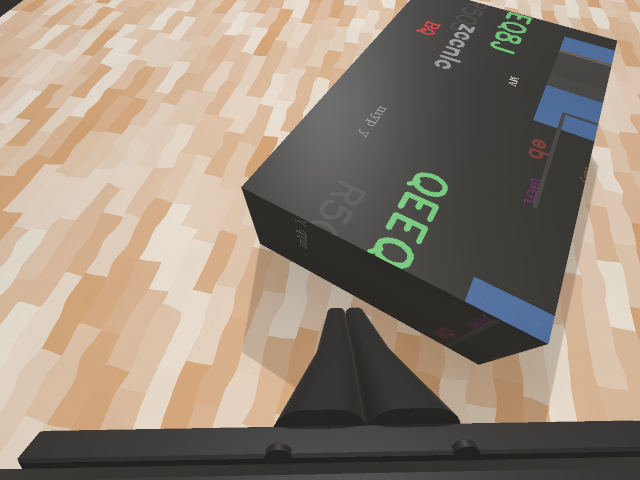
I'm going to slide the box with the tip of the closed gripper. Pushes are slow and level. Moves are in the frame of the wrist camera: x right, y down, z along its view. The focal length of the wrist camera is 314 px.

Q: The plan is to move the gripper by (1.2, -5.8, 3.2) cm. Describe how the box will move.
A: It slides, and turns clockwise by about 10° (seen from above).
